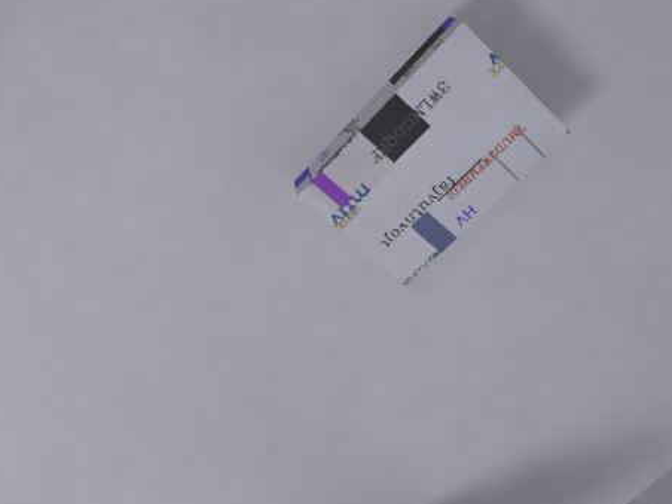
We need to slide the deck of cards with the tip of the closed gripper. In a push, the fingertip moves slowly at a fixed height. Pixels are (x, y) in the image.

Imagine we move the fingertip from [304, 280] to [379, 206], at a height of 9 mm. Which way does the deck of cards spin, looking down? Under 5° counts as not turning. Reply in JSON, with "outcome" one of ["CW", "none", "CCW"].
{"outcome": "none"}
